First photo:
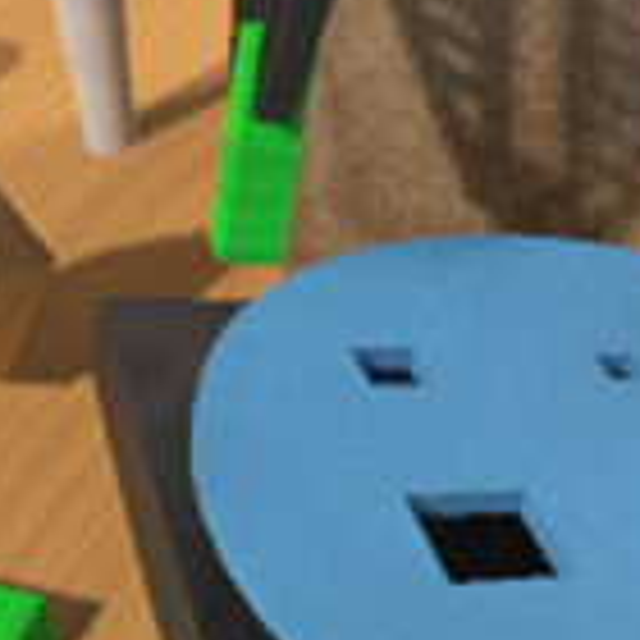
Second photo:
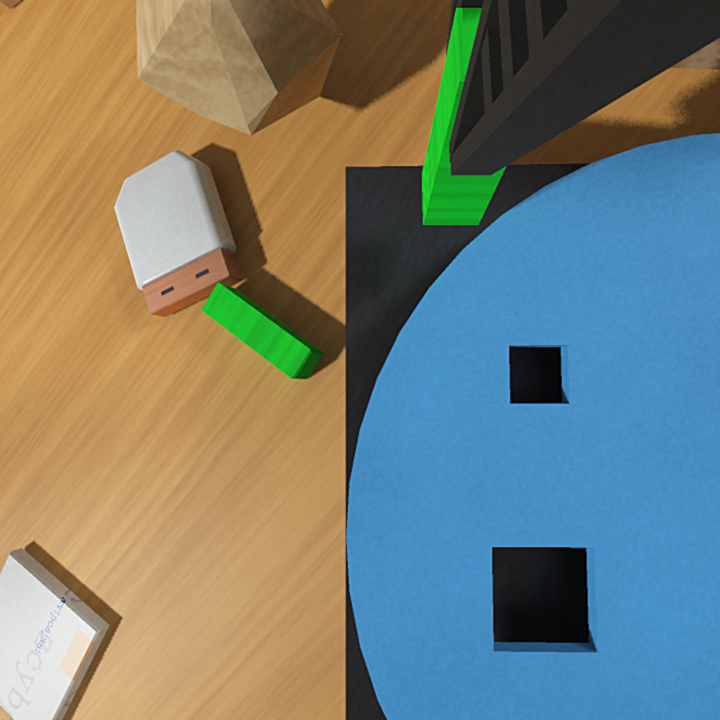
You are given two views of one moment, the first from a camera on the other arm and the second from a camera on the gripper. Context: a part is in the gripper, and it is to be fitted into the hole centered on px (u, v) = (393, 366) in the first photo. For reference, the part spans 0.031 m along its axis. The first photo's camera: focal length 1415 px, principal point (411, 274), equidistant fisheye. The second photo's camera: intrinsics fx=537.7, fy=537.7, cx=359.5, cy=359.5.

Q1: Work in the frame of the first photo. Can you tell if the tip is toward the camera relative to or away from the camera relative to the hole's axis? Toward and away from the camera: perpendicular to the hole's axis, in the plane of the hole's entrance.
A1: Away
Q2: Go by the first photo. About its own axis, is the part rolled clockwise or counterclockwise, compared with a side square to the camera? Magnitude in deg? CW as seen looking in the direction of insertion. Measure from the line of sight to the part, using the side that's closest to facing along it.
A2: Unclear from this view: somewhere between 8.0° clockwise and 24.0° counterclockwise. A closer look or another angle would help.
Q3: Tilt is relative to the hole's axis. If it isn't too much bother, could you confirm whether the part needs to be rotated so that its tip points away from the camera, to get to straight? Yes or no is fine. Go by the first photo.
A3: Yes
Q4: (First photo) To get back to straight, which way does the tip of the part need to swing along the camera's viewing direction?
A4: Away from the camera
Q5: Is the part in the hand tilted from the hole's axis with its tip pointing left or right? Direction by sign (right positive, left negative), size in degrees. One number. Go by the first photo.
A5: +1.6
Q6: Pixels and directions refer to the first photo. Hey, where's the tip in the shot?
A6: (243, 255)
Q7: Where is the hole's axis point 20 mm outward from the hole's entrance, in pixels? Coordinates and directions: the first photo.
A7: (428, 221)
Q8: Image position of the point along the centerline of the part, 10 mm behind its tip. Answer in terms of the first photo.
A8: (254, 184)
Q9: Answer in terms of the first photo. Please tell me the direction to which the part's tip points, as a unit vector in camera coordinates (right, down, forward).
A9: [-0.19, 0.93, 0.31]
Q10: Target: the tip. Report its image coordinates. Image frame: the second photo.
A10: (449, 201)
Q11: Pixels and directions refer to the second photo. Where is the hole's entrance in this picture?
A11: (538, 374)
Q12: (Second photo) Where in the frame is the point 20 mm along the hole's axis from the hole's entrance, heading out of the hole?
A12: (593, 367)
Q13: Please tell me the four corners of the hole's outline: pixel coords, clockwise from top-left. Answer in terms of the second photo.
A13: (508, 345), (567, 345), (569, 403), (510, 403)
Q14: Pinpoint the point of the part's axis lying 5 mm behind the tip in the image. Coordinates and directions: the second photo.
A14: (455, 183)
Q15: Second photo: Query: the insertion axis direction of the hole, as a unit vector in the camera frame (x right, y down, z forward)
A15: [0.03, 0.06, 1.00]
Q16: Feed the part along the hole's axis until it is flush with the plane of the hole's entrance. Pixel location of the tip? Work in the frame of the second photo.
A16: (448, 203)
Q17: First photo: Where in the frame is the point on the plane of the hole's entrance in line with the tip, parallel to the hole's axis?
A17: (242, 260)
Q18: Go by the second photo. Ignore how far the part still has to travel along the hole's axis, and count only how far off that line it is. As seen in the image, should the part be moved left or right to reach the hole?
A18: Right
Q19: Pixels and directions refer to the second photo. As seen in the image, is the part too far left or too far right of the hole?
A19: Too far left
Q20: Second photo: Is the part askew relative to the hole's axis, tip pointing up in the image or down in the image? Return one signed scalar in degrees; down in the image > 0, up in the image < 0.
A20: +8.3
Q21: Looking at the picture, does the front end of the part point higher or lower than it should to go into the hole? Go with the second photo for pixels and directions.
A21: lower
